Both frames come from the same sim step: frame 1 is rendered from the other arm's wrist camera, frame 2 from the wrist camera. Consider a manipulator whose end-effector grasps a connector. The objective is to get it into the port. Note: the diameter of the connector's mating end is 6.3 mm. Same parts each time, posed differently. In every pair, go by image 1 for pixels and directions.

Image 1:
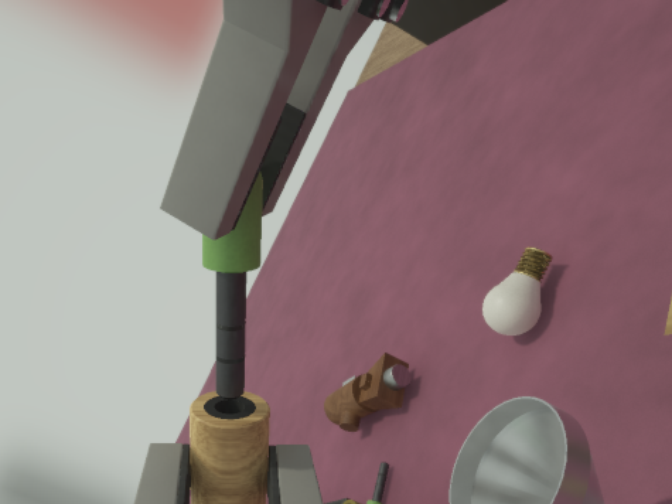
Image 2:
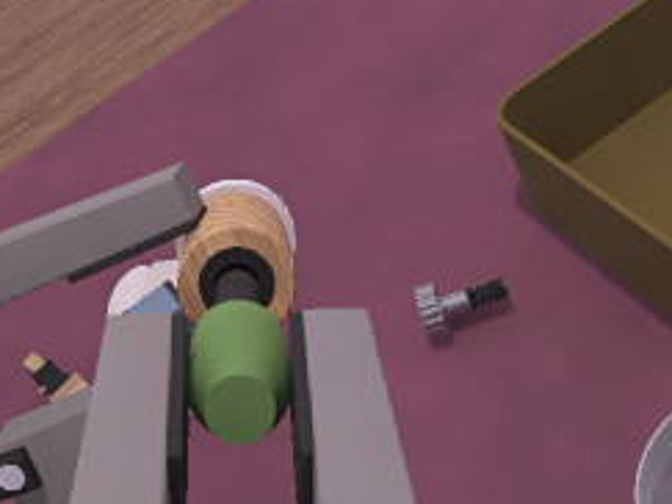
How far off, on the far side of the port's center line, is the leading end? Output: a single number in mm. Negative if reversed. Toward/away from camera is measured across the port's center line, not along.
0.0
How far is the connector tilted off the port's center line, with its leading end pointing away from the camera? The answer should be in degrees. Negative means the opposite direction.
0
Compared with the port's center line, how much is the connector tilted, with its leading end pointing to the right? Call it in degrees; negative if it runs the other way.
0
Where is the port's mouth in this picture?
(229, 406)
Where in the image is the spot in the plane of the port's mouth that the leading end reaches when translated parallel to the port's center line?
(229, 406)

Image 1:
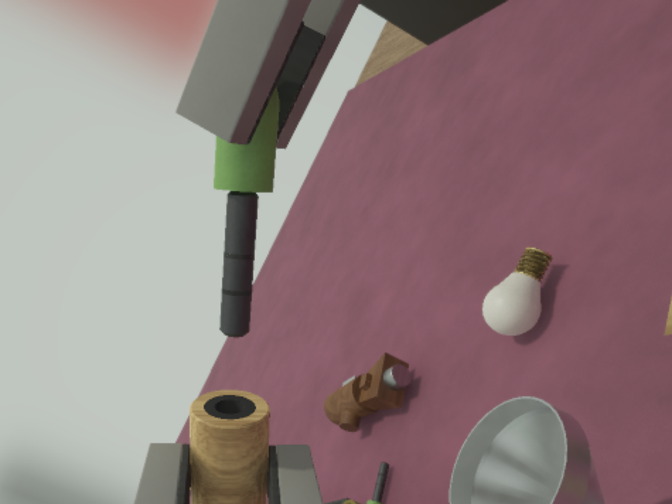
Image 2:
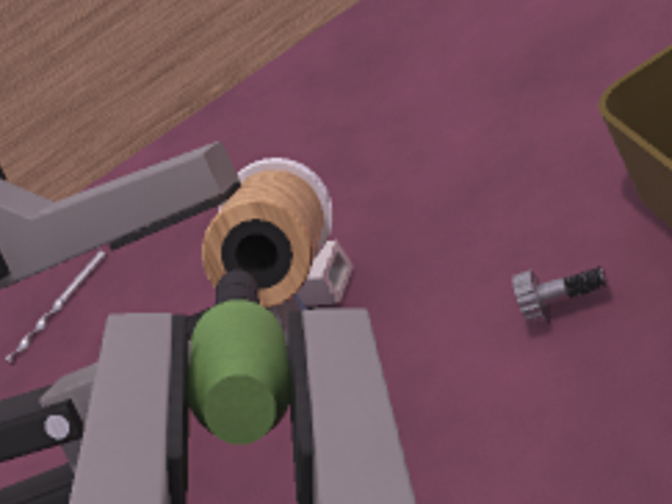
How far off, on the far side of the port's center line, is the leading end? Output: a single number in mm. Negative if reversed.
-1.4
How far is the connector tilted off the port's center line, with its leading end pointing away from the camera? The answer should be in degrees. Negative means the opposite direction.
-7
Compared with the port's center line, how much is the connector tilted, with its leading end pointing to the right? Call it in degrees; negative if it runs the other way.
-3
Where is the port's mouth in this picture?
(229, 406)
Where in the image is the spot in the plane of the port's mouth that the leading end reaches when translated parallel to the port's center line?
(233, 409)

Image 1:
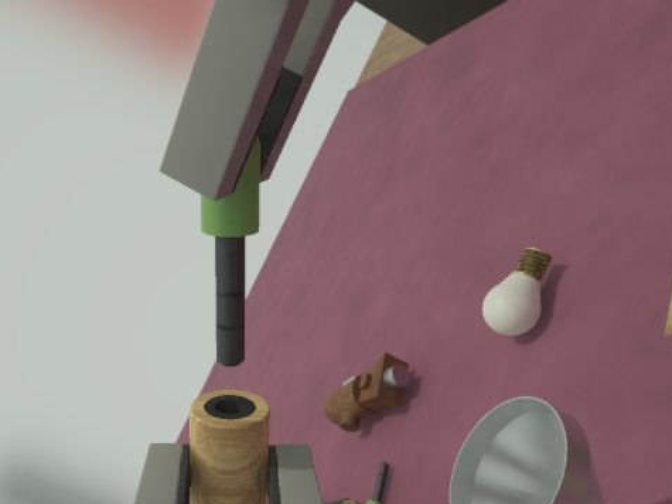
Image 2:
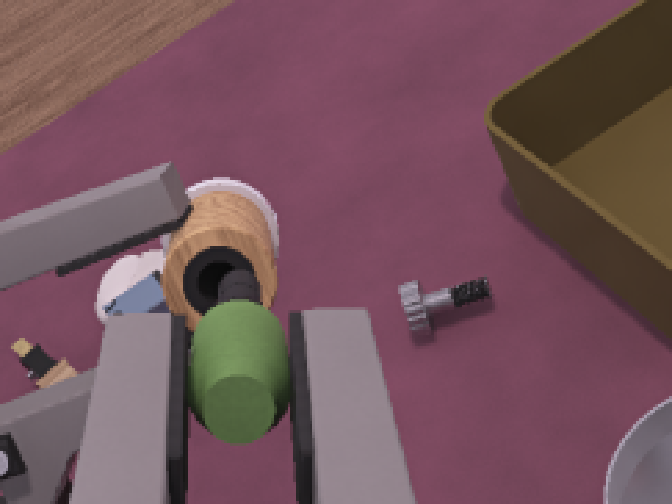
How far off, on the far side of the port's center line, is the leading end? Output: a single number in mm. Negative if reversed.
3.4
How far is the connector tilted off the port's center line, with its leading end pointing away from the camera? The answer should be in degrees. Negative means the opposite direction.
0
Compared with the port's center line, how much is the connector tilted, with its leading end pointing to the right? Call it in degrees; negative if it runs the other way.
1
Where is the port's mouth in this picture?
(229, 406)
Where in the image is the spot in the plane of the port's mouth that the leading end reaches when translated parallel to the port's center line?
(230, 400)
